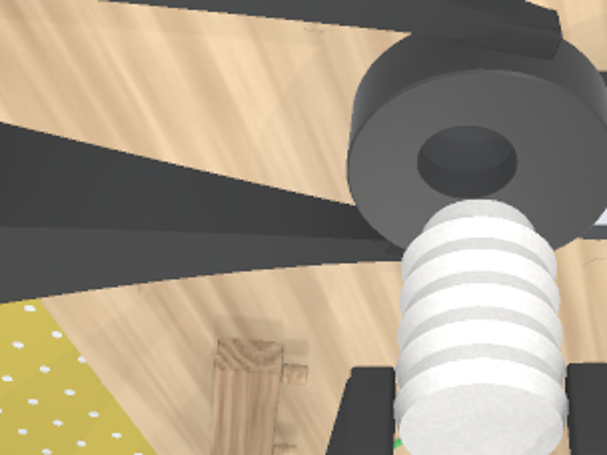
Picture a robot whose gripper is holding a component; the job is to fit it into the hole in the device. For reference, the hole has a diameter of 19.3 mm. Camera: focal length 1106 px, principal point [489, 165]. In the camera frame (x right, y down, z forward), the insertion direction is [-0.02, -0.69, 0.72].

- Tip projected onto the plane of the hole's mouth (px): [477, 122]
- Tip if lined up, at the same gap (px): [467, 278]

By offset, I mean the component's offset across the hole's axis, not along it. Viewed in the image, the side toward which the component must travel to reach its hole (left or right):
Left

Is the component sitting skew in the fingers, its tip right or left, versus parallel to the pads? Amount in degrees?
0 degrees
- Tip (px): [478, 237]
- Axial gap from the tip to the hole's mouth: 28.9 mm
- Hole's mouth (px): [467, 163]
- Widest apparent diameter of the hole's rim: 101 px
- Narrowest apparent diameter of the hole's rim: 73 px
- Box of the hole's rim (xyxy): [416, 125, 517, 198]
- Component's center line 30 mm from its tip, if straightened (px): [480, 388]
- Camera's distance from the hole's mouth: 21.1 cm

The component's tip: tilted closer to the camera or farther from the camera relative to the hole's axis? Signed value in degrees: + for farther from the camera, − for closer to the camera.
0
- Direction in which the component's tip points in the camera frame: [-0.02, -0.69, 0.72]

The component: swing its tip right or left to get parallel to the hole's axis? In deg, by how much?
0 degrees

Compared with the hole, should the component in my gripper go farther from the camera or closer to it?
It should go farther from the camera.

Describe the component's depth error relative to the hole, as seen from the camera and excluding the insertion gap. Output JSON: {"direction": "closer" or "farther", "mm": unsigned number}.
{"direction": "closer", "mm": 10.3}
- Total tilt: 0 degrees
